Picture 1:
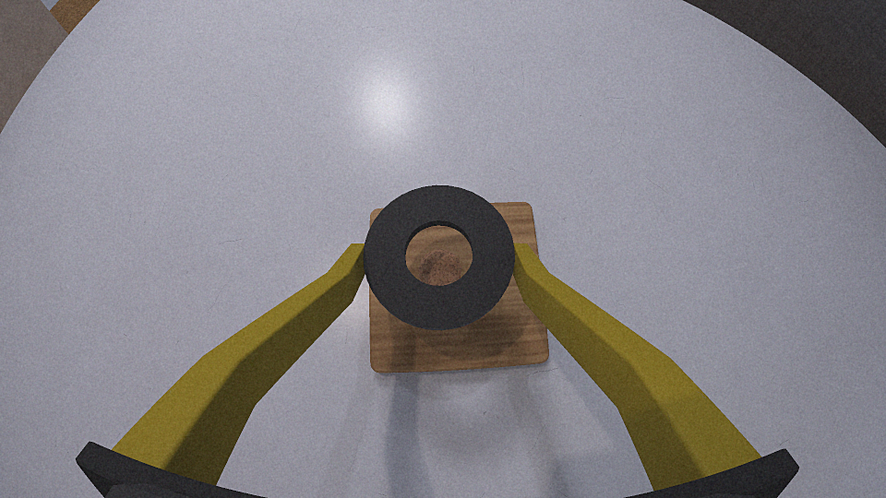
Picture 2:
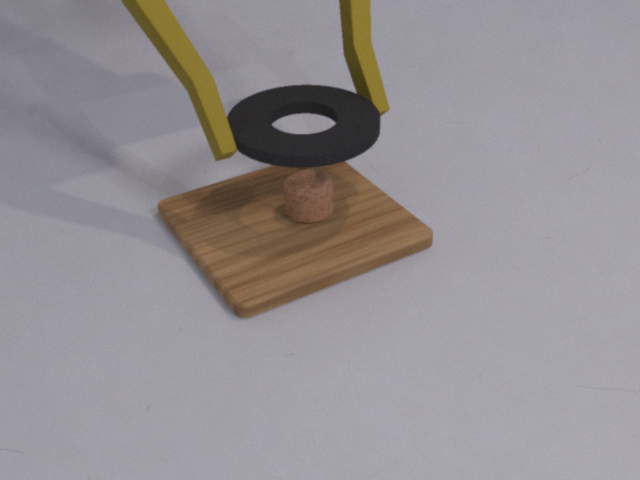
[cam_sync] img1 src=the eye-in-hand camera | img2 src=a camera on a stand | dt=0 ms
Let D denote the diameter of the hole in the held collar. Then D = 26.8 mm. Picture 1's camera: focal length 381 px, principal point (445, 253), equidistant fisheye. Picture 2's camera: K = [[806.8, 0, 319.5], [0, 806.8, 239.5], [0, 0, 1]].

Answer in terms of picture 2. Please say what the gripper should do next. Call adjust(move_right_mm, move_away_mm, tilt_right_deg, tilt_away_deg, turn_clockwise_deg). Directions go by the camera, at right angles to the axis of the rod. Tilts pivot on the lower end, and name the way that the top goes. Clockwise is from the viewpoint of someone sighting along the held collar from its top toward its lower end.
adjust(0.5, -1.0, -1, 1, 0)
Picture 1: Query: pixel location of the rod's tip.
(439, 268)
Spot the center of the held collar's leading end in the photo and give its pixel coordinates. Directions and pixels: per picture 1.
(438, 256)
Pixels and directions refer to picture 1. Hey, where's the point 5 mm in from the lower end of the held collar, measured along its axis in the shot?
(438, 252)
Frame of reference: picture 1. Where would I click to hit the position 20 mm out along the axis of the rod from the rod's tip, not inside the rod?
(439, 255)
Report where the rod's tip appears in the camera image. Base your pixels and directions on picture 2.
(307, 179)
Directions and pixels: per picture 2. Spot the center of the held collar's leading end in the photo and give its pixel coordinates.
(303, 129)
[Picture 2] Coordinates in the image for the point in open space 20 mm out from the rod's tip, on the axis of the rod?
(305, 134)
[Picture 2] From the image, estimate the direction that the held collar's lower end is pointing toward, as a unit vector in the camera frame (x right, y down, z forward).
[0.01, 0.81, 0.58]
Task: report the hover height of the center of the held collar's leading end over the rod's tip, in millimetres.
22 mm
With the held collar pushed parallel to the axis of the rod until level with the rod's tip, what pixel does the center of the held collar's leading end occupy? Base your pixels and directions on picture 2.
(306, 178)
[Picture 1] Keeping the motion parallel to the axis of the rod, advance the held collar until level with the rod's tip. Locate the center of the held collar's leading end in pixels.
(439, 270)
